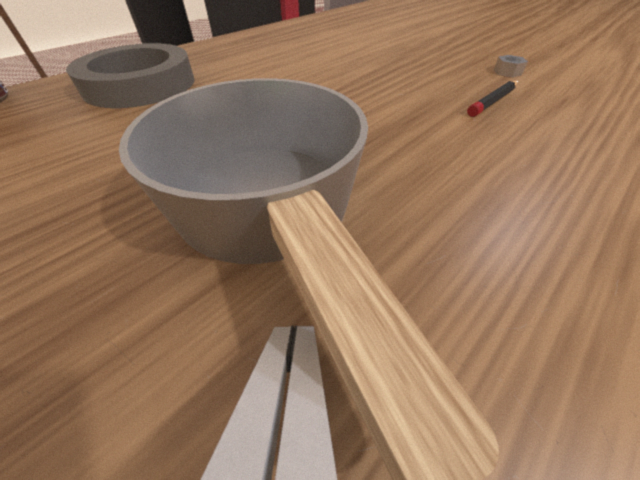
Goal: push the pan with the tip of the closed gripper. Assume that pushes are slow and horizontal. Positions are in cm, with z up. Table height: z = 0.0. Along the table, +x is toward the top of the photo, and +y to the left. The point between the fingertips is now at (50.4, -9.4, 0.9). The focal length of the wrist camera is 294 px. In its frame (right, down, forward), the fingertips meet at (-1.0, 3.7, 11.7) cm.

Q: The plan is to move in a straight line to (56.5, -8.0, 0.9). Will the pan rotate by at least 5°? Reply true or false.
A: false
